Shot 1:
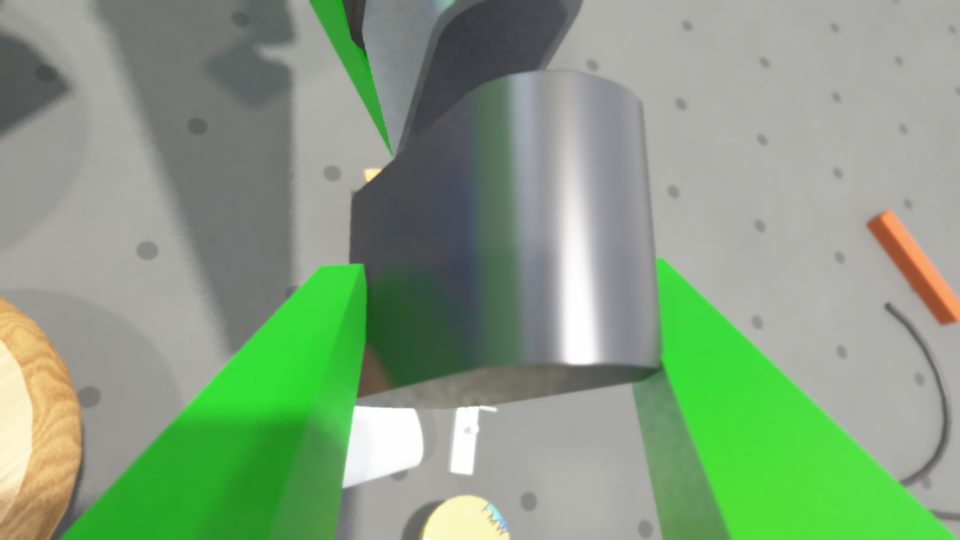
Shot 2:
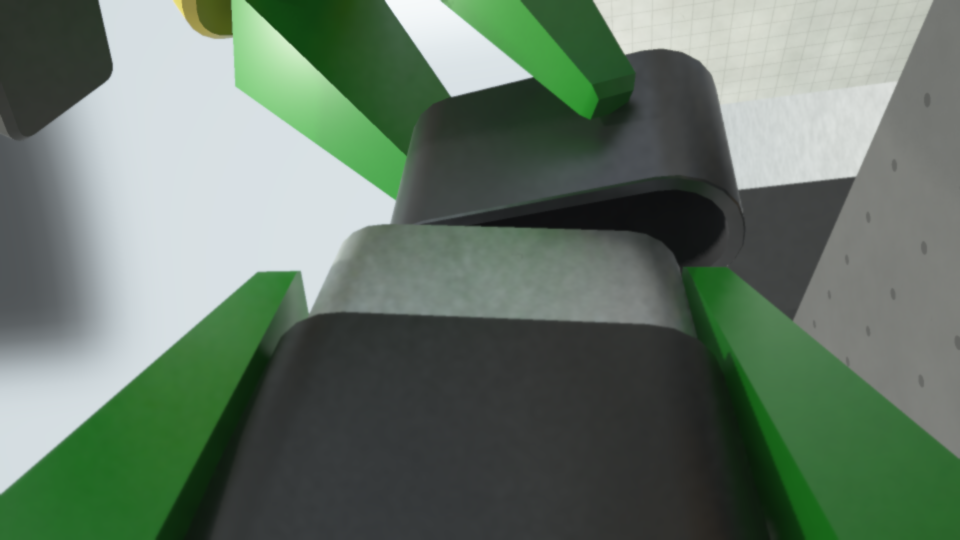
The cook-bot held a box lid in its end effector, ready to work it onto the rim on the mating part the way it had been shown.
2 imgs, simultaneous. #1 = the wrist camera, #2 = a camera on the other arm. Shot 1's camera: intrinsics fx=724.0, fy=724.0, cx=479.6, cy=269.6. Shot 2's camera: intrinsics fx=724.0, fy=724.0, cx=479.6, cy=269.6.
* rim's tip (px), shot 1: [474, 95]
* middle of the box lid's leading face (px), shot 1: [478, 166]
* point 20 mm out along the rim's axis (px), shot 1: [512, 228]
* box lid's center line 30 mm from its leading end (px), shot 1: [481, 369]
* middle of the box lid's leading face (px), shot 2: [554, 256]
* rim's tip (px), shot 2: [504, 280]
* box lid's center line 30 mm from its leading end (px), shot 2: [558, 139]
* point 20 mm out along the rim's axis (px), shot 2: [511, 215]
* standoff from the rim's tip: 0.0076 m
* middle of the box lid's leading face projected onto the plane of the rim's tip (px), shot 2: [554, 283]
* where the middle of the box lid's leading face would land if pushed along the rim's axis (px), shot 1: [464, 120]

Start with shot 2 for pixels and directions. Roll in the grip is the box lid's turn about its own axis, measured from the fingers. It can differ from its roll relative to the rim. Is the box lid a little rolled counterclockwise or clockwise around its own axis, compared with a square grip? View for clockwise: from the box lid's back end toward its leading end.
clockwise

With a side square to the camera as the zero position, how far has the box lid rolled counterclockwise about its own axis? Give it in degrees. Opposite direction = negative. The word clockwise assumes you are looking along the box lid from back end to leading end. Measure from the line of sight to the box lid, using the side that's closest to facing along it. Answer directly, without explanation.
-16

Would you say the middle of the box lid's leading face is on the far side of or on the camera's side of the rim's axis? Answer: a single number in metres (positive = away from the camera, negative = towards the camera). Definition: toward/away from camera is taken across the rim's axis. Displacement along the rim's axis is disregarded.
+0.0001

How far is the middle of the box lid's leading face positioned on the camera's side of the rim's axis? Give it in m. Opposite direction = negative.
-0.0001

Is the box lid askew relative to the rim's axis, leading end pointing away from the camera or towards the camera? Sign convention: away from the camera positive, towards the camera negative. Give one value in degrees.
+14

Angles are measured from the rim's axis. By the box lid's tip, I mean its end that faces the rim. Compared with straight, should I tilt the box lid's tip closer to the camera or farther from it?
Closer to the camera.

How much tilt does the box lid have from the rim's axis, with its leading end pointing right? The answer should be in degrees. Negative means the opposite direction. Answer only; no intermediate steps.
0

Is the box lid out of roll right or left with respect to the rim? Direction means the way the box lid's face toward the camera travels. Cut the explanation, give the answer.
left
